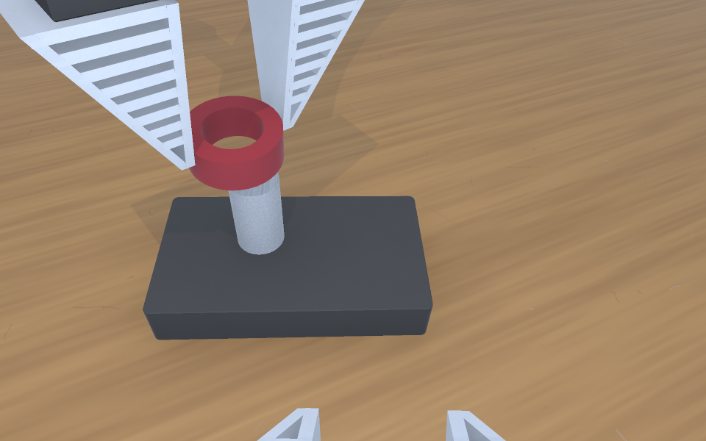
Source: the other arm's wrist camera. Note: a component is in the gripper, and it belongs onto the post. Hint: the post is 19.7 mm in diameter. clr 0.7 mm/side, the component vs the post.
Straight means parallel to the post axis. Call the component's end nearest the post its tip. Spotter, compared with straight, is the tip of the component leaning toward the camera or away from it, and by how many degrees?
Away from the camera, 5°
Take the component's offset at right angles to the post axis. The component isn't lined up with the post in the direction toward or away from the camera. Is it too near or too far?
Too near
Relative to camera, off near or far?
Near
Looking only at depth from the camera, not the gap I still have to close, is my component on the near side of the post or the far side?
It's on the near side.
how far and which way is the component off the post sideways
4.7 mm left
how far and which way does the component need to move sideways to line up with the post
4.7 mm right
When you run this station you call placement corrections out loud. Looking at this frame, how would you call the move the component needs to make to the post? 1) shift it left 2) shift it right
2
